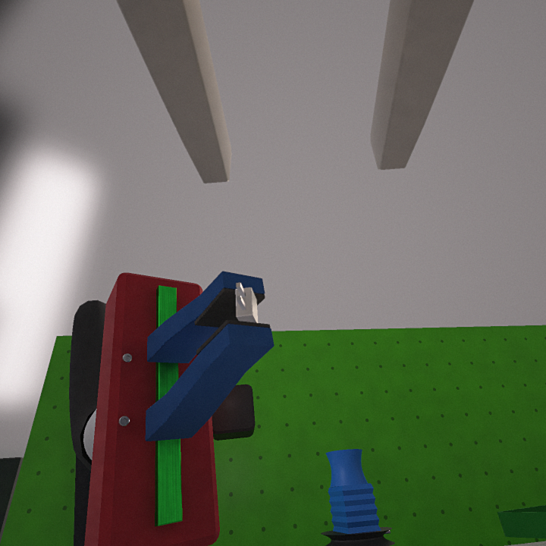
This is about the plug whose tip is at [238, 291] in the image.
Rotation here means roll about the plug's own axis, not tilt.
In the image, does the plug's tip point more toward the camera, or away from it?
toward
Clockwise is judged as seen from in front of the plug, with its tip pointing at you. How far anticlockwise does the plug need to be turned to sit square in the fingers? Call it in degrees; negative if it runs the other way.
5.6
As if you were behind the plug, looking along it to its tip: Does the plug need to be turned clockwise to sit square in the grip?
yes
